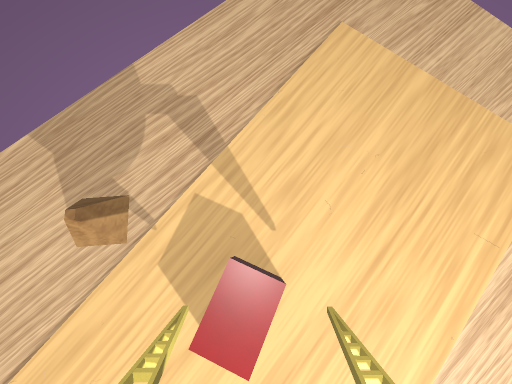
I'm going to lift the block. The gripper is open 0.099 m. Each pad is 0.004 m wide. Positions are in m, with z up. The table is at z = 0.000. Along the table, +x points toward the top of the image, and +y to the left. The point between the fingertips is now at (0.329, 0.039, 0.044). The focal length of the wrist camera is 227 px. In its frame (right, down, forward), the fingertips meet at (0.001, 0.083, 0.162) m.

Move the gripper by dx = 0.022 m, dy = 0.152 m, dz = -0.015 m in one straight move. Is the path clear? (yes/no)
no
